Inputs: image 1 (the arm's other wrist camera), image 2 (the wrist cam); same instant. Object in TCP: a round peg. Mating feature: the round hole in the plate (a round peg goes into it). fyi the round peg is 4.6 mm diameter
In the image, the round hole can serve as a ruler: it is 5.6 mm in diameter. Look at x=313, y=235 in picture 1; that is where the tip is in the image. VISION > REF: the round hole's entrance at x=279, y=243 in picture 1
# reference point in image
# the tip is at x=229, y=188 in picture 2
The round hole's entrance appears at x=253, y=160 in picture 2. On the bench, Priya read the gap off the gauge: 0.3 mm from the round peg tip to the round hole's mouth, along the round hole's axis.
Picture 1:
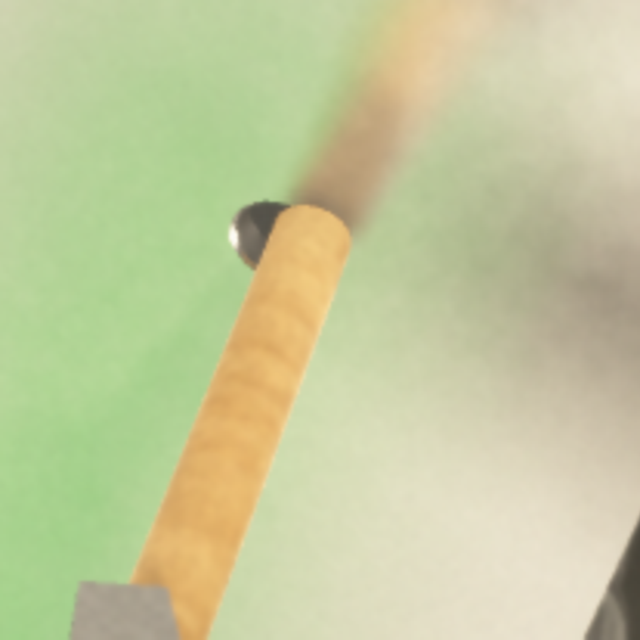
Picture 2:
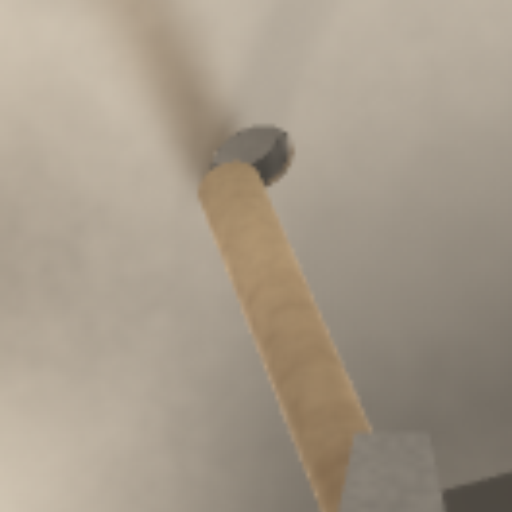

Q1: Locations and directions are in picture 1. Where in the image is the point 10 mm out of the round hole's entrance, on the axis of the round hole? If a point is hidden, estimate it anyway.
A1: x=224, y=358
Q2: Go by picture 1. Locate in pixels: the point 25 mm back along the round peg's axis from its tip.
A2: x=180, y=577
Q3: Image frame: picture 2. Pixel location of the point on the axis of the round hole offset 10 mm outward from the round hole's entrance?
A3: x=298, y=254
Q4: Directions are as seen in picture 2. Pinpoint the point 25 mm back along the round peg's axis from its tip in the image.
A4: x=335, y=442
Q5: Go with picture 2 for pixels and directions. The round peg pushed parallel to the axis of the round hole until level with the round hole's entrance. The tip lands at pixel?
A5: x=228, y=185
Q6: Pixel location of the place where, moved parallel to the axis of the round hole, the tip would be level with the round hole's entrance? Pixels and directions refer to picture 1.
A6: x=314, y=232
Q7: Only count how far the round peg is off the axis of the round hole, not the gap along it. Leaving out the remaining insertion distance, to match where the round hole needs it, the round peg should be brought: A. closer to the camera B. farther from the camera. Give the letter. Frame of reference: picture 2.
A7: A
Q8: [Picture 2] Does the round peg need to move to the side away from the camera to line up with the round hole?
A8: No
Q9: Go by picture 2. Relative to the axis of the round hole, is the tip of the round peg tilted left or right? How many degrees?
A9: right, 1 degree
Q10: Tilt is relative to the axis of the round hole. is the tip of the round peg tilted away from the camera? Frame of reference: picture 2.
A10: yes
